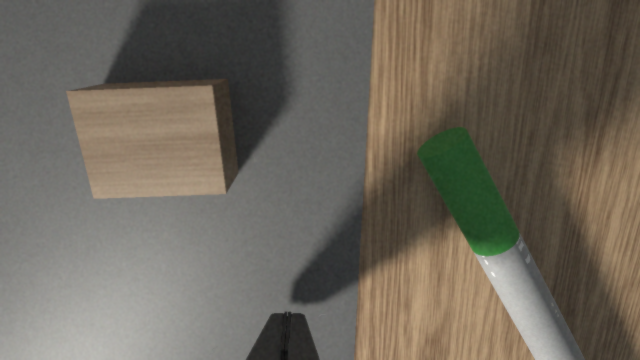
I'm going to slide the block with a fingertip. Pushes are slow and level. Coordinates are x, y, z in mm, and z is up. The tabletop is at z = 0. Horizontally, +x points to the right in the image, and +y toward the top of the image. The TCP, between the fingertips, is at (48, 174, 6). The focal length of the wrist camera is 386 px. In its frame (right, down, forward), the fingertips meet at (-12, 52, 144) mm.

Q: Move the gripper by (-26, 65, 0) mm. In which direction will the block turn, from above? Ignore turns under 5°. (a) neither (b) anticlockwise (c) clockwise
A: b
